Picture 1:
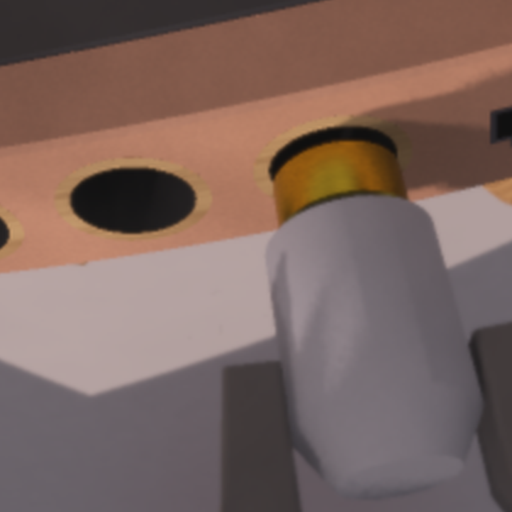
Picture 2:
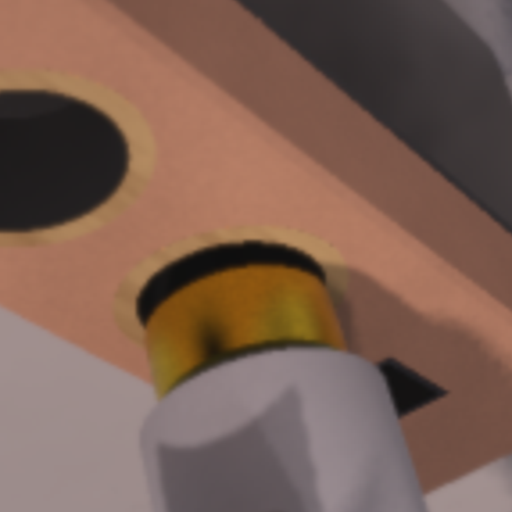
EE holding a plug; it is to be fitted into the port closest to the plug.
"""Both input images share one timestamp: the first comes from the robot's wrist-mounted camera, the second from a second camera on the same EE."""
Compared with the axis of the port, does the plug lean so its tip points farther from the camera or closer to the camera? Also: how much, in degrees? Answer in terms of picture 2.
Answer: 1° farther
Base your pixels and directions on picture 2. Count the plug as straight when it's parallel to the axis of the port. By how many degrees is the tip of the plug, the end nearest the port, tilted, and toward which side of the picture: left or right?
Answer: 3° to the left
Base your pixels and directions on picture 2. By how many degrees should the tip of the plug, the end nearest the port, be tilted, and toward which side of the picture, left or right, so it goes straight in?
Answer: 3° to the right
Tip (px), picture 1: (334, 167)
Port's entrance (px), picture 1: (333, 164)
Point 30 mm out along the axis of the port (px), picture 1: (369, 349)
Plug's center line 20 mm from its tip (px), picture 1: (358, 282)
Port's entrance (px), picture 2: (231, 297)
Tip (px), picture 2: (232, 302)
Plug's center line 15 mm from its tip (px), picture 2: (266, 429)
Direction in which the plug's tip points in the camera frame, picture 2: [-0.17, -0.61, 0.77]
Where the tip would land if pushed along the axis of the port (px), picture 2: (231, 297)
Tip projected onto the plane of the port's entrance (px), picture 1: (333, 163)
